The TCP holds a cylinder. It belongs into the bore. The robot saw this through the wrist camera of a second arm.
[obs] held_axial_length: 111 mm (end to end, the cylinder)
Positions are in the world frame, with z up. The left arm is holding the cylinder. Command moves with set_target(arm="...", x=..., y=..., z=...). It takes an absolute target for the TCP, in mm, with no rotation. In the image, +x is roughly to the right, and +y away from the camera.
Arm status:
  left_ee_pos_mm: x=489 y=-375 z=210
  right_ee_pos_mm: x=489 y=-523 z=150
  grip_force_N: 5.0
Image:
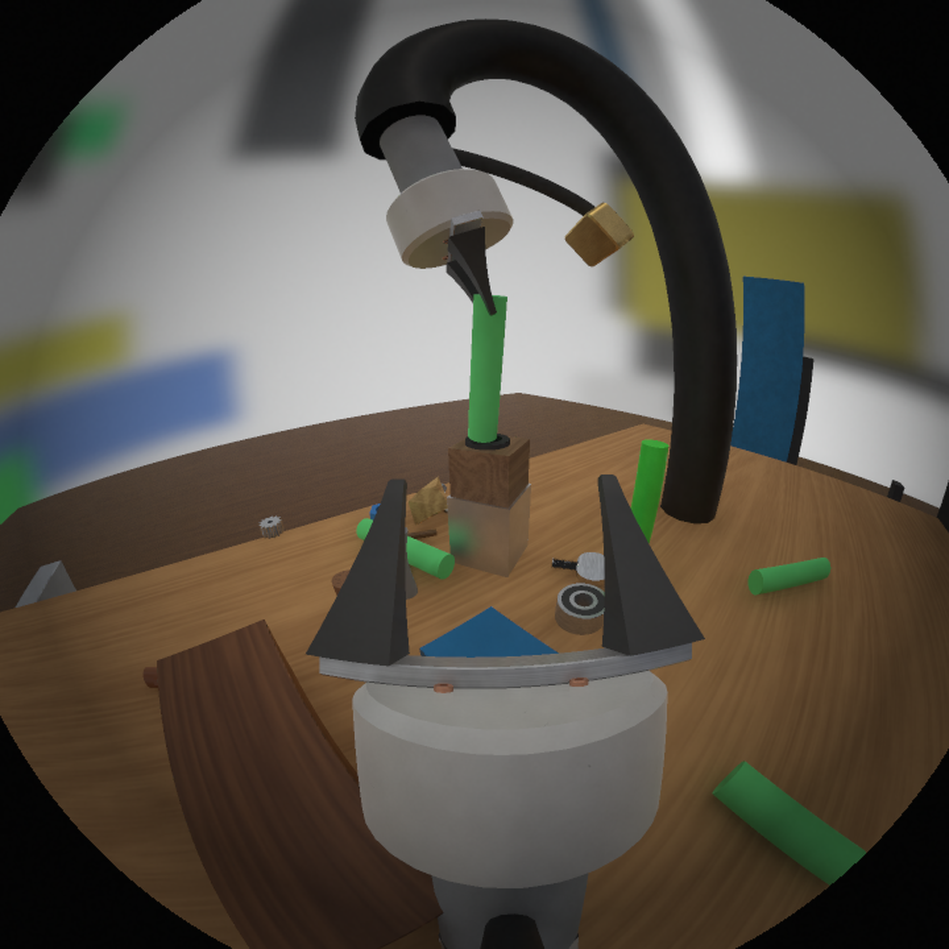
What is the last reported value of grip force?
5.0 N
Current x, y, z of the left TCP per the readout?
x=489 y=-375 z=210
